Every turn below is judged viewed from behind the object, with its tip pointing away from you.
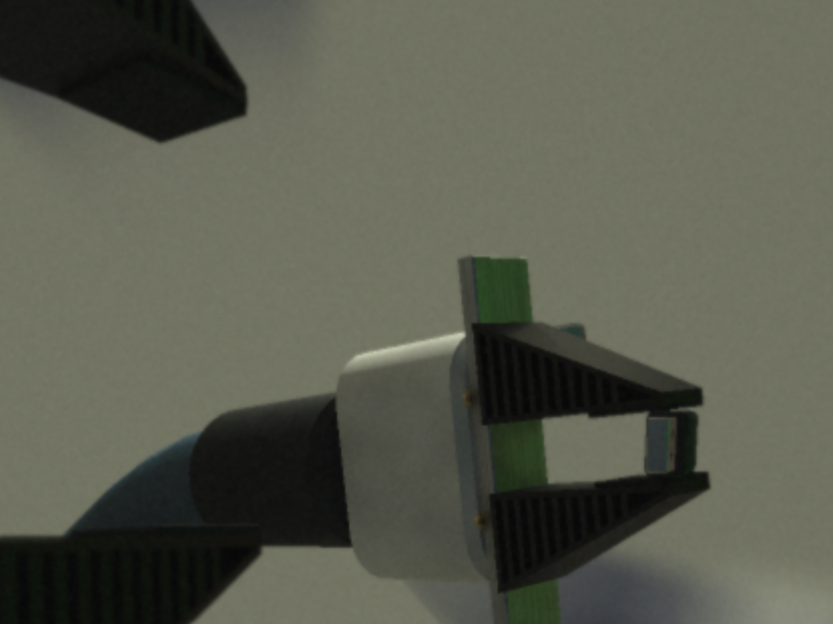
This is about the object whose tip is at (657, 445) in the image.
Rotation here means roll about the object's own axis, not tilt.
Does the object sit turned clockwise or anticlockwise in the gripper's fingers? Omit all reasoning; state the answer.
anticlockwise
